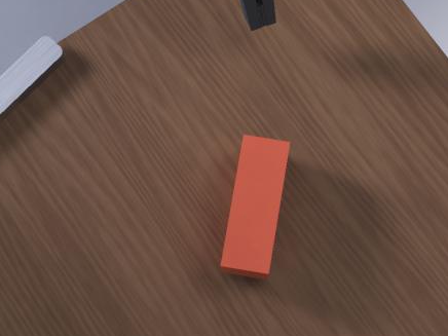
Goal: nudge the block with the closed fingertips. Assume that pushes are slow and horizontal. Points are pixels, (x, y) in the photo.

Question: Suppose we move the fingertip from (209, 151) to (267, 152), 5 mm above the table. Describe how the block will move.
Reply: It slides, and turns clockwise by about 25° (seen from above).
